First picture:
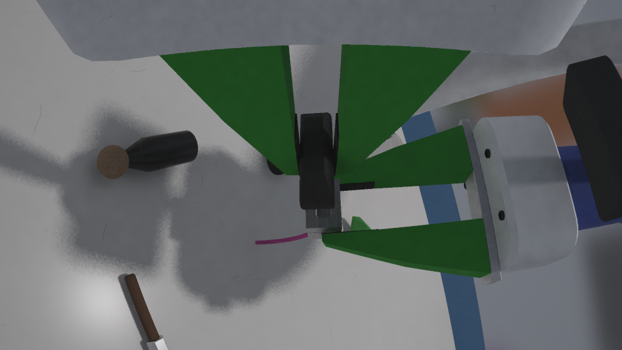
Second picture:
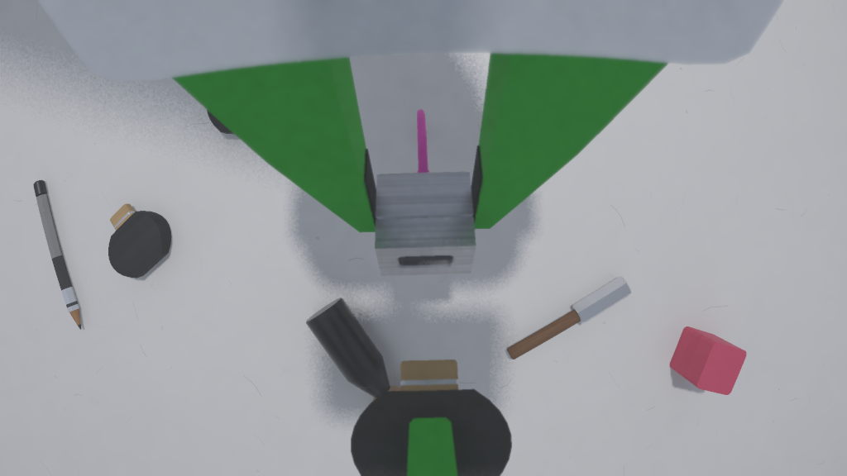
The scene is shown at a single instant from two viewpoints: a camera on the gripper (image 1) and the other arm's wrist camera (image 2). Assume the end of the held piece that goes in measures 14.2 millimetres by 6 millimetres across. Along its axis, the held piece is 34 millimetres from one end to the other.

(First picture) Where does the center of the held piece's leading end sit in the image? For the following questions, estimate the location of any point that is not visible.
(321, 181)
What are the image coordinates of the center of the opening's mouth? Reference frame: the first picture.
(323, 202)
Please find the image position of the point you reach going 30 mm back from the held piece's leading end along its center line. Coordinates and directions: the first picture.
(314, 149)
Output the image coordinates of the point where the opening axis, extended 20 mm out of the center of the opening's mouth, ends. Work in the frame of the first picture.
(321, 188)
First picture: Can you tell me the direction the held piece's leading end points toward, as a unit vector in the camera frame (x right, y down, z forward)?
[0.10, 0.41, 0.91]
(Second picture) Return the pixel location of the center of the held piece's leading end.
(428, 362)
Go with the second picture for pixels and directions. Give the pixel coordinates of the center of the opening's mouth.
(425, 261)
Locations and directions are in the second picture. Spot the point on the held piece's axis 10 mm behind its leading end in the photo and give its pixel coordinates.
(429, 401)
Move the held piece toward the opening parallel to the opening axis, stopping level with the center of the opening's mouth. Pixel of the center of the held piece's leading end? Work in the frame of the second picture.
(425, 261)
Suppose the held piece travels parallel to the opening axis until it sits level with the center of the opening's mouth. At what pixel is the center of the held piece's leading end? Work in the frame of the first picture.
(323, 203)
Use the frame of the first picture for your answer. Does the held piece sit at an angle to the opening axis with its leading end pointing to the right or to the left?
right
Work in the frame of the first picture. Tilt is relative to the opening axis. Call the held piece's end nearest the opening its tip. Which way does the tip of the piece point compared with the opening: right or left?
Right
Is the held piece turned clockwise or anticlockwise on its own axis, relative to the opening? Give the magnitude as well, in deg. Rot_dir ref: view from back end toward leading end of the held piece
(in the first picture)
clockwise, 1 degree
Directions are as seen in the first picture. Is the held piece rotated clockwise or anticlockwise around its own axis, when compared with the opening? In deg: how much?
clockwise, 1 degree
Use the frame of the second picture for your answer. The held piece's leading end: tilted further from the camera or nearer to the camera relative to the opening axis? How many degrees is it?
nearer, 3 degrees
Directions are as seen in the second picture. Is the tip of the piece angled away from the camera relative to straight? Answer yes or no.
no
